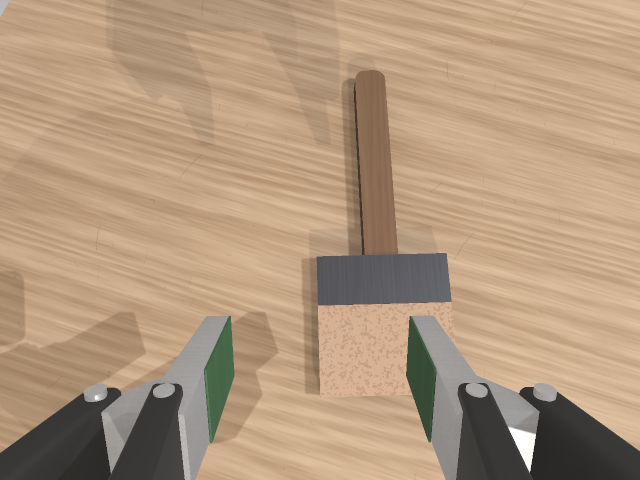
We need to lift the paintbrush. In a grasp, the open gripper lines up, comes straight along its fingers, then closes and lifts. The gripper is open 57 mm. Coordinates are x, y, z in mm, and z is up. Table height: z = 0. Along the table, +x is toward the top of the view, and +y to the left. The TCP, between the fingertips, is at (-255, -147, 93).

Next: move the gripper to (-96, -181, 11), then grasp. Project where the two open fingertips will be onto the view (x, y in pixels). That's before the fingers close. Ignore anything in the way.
(327, 76) and (422, 76)

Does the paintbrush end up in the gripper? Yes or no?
Yes

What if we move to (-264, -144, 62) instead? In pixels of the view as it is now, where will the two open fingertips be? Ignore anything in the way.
(238, 372) and (385, 371)

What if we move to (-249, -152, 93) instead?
(246, 328) and (418, 327)
